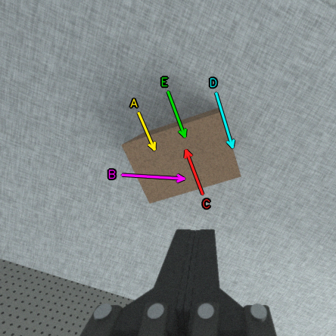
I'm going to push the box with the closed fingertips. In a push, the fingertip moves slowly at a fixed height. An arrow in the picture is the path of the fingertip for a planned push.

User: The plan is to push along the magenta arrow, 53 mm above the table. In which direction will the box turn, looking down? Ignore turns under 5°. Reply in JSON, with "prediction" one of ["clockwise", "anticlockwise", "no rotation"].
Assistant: {"prediction": "anticlockwise"}
